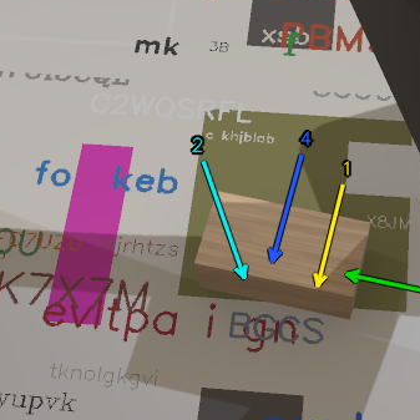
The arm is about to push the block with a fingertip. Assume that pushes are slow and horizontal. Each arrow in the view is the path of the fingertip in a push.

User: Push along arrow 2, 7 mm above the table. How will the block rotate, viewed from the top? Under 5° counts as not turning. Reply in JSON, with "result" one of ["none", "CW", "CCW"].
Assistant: {"result": "CCW"}

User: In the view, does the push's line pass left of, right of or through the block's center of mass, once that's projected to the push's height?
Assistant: Left of it

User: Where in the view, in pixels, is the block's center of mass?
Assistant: [283, 255]

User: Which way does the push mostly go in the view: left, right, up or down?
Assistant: down

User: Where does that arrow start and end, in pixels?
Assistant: From [203, 162] to [244, 277]
